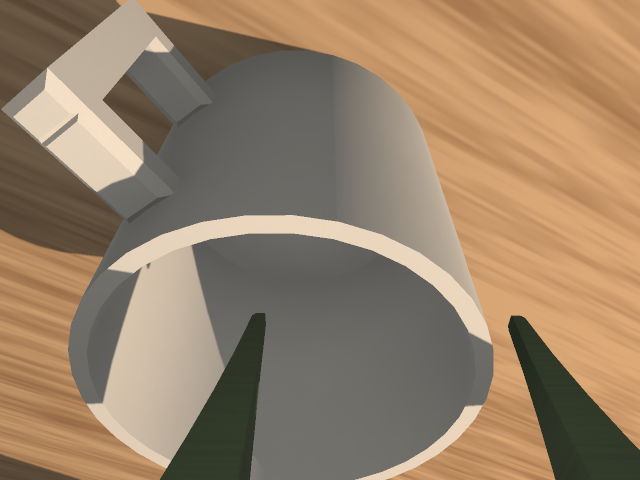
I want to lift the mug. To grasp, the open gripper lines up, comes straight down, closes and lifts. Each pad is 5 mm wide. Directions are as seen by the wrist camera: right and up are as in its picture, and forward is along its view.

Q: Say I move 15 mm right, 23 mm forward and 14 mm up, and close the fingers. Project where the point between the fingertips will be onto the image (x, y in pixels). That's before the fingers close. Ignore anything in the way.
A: [430, 256]

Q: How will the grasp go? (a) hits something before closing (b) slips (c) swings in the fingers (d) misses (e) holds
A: e
